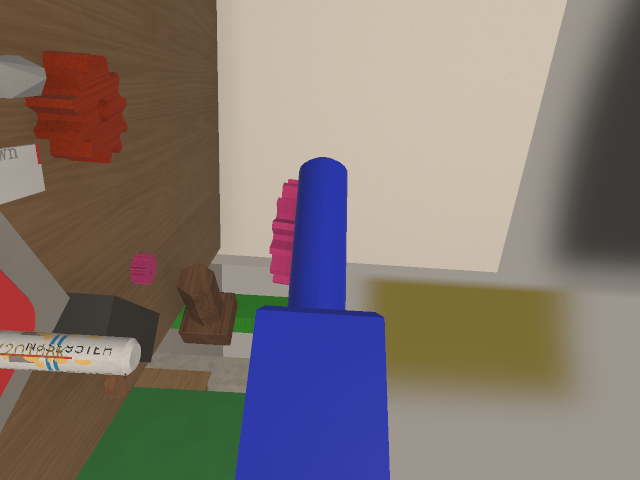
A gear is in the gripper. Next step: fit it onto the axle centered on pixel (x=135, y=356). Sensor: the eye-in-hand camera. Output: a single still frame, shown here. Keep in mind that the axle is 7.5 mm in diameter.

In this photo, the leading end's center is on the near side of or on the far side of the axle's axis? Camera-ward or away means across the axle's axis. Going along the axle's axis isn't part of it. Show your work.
Leading end at (283, 231), axle at (135, 356)
Gap along the axis ≈ 27.8 mm
Pushed straight on, it lands at (170, 223)
Its miss has a component of 18.4 px to the far side
Scale that way ≈ 1.68 px/mm
Offset = 18.4 / 1.68 = 11.0 mm
Answer: Far side

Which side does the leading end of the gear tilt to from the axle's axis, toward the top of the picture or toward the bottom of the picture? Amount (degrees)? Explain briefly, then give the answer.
Leading end at (283, 231)
10 mm back along its center line: (323, 236)
If it were straight, that would be at (323, 234)
The difference has a component of 3.6 px toward the bottom of the picture
At about 4.0 px/mm, that's 3.6 / 4.0 = 0.9 mm
Its tail end leans asin(0.9 / 10) = 5° that way, so its leading end points toward the top of the picture
Answer: 5° up

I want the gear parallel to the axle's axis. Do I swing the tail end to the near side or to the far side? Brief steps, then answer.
If it were straight, the gear would be seen about 86° from end-on
It's seen about 78° from end-on
Its tail end leans 86 - 78 = 8° to the near side, so its leading end points to the far side
Answer: Far side
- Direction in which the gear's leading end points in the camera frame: [-0.98, -0.14, 0.11]
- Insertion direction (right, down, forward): [-1.00, -0.07, -0.03]
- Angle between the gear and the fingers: 83°
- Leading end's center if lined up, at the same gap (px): (269, 364)
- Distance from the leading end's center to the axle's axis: 32.0 mm
